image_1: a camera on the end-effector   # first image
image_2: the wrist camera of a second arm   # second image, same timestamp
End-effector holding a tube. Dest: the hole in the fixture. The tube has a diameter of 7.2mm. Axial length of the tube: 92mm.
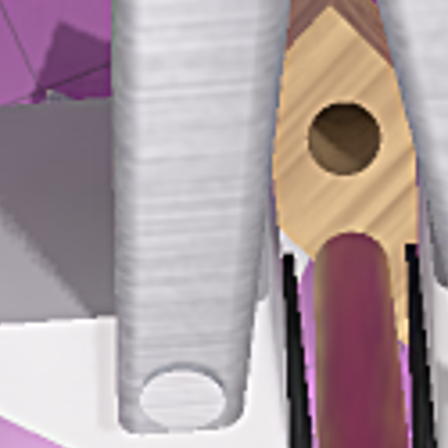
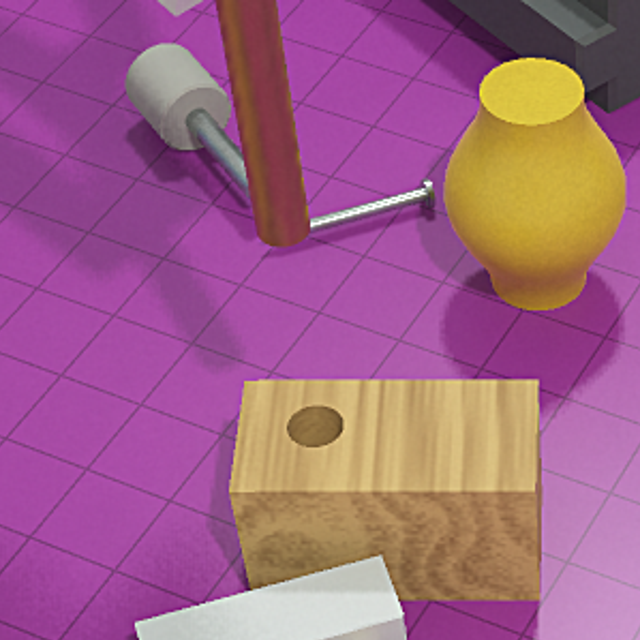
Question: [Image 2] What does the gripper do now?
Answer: It's lined up and straight, so slide it straight in.
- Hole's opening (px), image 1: [344, 139]
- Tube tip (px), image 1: [351, 268]
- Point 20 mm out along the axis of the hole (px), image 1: [348, 197]
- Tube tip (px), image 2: [283, 228]
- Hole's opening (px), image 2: [315, 426]
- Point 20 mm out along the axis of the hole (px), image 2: [299, 329]
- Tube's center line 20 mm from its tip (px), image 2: [263, 109]
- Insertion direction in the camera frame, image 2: [-0.01, 0.62, 0.78]
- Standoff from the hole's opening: 39 mm
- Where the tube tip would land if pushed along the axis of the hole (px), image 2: [316, 427]
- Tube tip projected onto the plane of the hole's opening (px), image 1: [343, 141]
